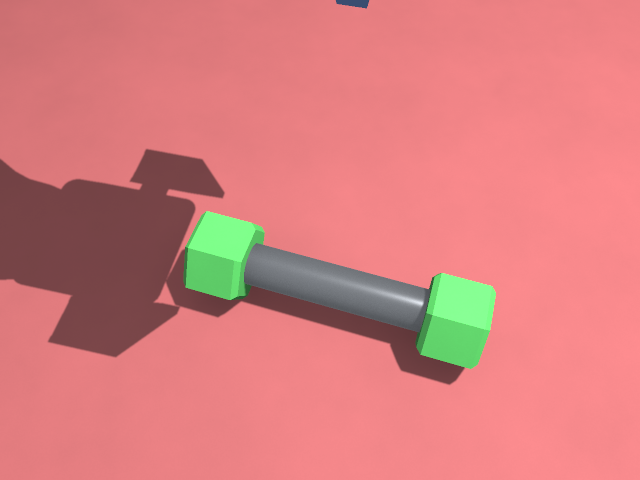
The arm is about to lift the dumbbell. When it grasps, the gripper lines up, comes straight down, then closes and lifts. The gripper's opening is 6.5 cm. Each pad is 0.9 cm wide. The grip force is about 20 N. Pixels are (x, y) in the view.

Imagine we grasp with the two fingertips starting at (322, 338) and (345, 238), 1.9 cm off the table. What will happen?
It's held firmly, and lifts cleanly.
